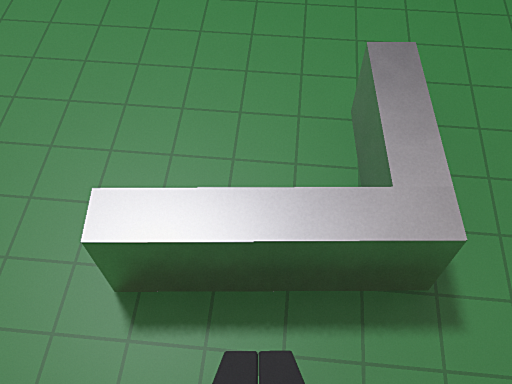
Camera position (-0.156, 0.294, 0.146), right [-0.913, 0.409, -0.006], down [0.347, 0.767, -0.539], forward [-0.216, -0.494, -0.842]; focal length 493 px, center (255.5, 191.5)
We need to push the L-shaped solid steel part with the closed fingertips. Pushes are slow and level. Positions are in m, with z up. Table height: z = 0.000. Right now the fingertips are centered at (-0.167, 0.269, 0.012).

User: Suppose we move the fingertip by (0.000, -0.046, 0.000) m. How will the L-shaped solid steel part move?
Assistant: It slides, and turns clockwise by about 20° (seen from above).

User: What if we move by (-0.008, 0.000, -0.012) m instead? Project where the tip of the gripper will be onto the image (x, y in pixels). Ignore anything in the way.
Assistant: (284, 378)
